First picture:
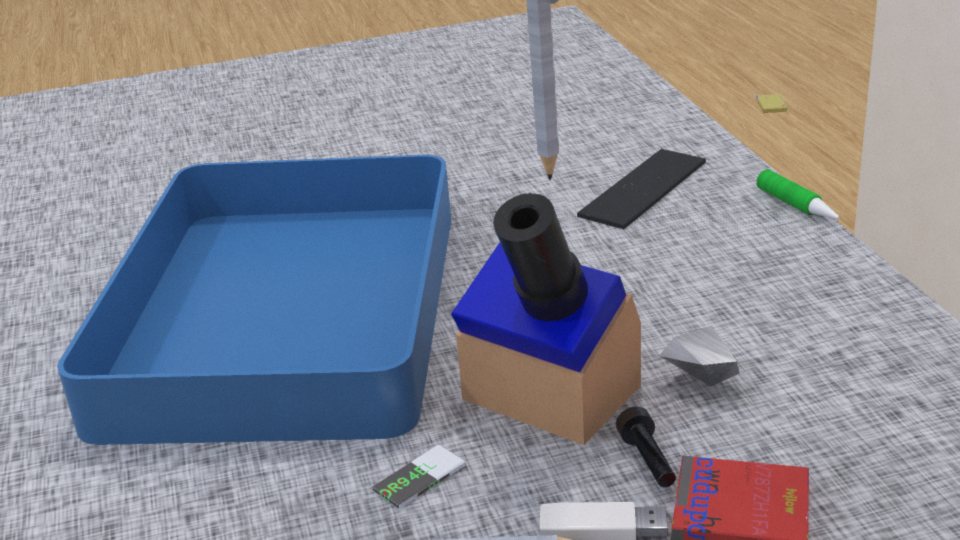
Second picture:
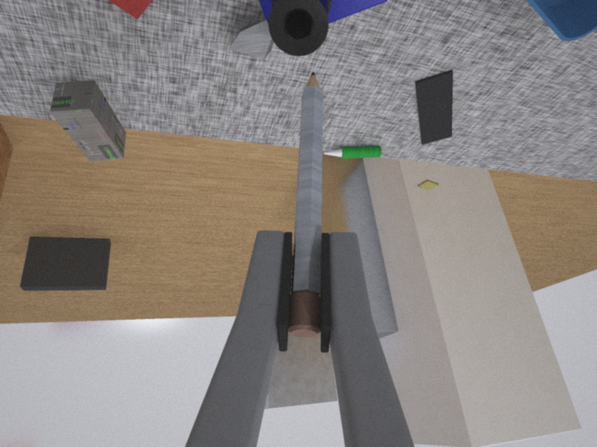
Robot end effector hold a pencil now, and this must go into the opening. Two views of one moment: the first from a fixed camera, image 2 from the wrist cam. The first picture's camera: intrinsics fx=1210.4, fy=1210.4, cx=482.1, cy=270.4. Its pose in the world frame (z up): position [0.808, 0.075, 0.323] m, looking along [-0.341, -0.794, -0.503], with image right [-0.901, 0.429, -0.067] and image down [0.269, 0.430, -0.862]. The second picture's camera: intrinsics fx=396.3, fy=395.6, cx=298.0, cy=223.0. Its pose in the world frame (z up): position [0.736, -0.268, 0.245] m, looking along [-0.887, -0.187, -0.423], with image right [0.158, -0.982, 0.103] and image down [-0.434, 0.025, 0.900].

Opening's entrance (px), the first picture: [523, 216]
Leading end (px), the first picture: [550, 179]
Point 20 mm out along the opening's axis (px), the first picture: [509, 182]
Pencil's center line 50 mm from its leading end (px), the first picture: [543, 70]
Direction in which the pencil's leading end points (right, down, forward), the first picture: [0.09, 0.75, 0.66]
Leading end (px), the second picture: [313, 72]
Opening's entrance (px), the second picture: [298, 25]
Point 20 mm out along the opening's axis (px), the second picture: [296, 42]
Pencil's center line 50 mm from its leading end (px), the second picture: [310, 158]
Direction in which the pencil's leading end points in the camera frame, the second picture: [0.04, -0.84, 0.54]
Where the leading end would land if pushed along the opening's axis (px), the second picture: [313, 72]
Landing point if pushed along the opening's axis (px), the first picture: [550, 179]

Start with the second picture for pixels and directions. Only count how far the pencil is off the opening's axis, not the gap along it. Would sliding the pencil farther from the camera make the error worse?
Yes

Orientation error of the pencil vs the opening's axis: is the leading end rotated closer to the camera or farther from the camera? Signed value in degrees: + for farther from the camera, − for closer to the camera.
-14

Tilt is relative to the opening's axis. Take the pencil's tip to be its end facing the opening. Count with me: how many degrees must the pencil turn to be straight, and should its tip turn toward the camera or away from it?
14 degrees, away from the camera.

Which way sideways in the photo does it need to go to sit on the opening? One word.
left

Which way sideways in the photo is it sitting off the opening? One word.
right

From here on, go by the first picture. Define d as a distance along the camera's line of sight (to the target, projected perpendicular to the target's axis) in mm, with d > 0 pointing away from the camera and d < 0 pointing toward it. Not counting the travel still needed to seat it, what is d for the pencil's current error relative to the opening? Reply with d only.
13.8

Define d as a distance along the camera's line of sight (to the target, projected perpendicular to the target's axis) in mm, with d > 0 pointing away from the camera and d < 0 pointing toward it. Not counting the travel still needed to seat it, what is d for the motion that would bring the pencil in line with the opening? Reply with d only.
-13.8
